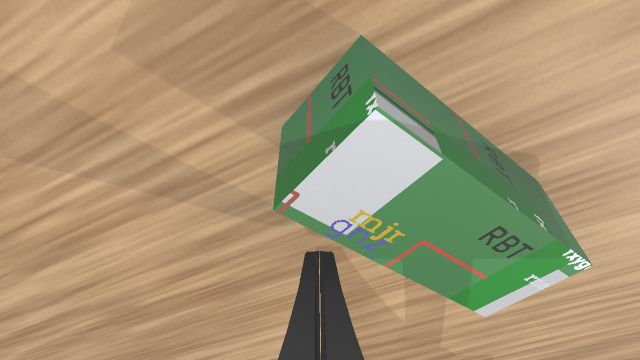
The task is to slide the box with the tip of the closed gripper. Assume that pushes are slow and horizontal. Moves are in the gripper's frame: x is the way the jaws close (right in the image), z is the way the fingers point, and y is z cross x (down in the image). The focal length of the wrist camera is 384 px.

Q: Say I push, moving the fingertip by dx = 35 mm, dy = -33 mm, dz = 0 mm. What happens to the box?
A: It slides, and turns counterclockwise by about 40° (seen from above).
